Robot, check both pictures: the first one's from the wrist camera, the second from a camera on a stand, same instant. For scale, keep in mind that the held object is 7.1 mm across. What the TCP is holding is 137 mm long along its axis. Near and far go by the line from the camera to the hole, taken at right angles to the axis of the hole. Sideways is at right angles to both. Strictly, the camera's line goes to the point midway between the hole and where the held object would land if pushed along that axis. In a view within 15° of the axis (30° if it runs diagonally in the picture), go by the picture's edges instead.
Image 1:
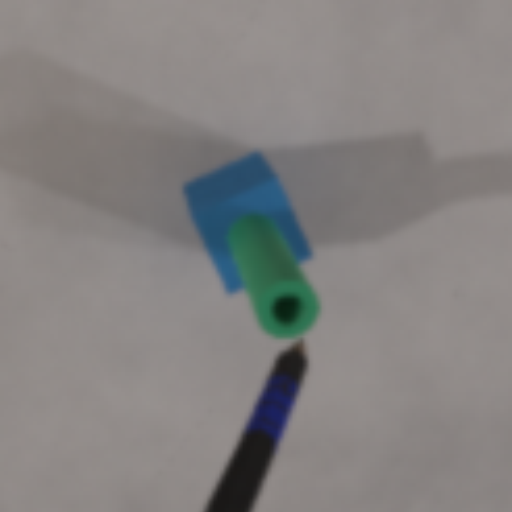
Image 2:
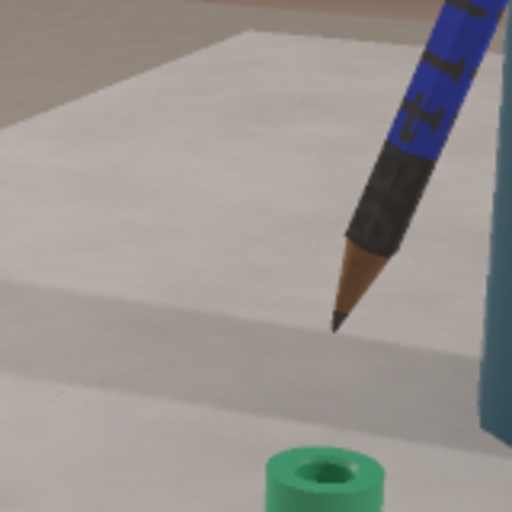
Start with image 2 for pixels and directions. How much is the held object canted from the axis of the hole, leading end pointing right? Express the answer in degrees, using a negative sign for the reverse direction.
-19
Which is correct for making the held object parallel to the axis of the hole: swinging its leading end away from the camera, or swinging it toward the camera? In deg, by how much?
toward, 3°
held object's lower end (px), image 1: (302, 339)
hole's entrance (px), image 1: (288, 310)
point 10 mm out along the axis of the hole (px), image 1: (295, 325)
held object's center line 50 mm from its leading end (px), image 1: (254, 453)
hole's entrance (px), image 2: (325, 469)
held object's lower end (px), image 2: (333, 331)
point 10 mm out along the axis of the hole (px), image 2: (329, 394)
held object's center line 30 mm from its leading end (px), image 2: (428, 110)
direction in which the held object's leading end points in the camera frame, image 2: [-0.32, 0.88, 0.36]
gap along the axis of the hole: 18 mm
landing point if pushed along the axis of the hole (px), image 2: (325, 469)
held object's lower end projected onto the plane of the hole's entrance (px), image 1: (287, 309)
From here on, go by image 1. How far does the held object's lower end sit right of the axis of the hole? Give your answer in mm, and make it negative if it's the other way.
0
